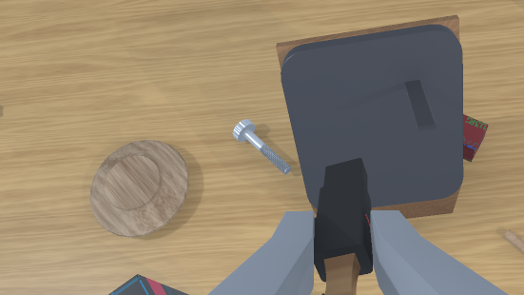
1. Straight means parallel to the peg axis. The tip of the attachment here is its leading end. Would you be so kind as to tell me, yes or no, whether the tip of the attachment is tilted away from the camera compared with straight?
Yes

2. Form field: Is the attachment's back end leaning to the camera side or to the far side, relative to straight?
The back end leans 3° to the camera side.

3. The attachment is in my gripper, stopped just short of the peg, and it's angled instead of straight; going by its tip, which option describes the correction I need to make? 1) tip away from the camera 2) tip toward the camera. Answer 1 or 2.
2

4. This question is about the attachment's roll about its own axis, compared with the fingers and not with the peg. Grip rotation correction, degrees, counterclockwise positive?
-18°

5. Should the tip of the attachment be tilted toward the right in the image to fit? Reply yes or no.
no

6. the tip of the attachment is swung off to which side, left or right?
right

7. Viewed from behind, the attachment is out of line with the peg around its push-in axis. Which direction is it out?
Counterclockwise

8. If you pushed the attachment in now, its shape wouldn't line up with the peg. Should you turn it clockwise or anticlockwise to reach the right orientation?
Turn it clockwise.

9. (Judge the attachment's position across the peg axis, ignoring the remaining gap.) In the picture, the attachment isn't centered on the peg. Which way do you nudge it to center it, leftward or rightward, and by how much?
Rightward, 30.6 mm

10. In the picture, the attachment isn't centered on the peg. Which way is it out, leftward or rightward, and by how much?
Leftward, 30.6 mm

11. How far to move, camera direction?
4.8 mm toward the camera.

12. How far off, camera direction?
4.8 mm too far from the camera.

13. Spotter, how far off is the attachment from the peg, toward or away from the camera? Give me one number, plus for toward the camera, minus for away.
-4.8 mm
